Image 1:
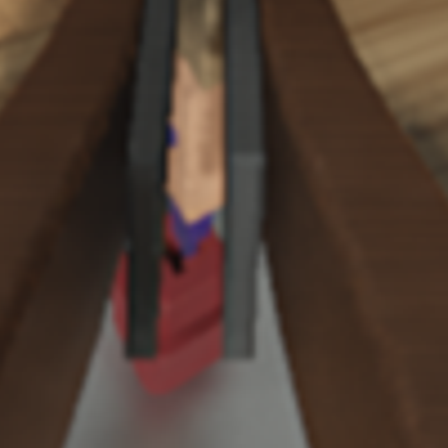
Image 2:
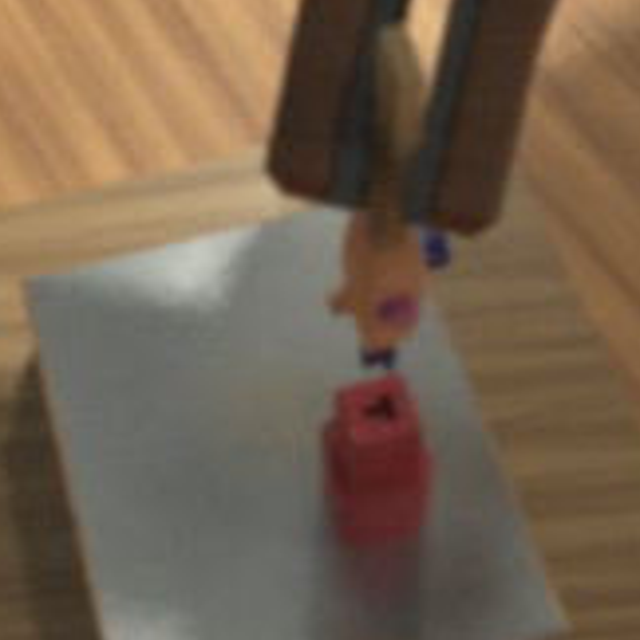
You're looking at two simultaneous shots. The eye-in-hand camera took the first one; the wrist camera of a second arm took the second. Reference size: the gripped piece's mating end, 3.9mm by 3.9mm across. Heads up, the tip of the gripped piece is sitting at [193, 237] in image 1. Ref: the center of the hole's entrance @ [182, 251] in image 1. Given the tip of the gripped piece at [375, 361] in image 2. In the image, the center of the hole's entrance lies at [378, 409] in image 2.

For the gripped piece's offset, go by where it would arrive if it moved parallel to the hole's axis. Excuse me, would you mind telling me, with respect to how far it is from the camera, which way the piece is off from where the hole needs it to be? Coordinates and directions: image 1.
Too near the camera

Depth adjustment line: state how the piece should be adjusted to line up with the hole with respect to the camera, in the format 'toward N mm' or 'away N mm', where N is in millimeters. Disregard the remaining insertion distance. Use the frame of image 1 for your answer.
away 1.5 mm

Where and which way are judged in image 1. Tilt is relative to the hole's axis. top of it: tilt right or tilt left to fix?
right

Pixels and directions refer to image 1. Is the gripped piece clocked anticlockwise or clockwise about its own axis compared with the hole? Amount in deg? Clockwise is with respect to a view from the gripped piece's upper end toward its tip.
Unclear from this view: probably between 21 degrees clockwise and 11 degrees anticlockwise. A closer look or another angle would help.

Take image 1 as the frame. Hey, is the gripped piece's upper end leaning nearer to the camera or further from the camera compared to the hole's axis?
Further

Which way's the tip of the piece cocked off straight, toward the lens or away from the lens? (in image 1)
Toward
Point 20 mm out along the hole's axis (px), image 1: [190, 190]
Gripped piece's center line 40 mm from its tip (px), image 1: [200, 47]
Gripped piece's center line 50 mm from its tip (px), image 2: [393, 158]
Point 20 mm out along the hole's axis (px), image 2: [382, 332]
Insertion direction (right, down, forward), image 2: [0.00, 0.48, 0.88]
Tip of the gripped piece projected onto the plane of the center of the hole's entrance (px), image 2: [374, 397]
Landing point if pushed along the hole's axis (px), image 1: [189, 265]

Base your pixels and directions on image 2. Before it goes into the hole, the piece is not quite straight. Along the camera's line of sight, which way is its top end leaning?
Toward the camera

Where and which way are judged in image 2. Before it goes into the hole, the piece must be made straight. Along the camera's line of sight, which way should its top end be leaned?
Away from the camera
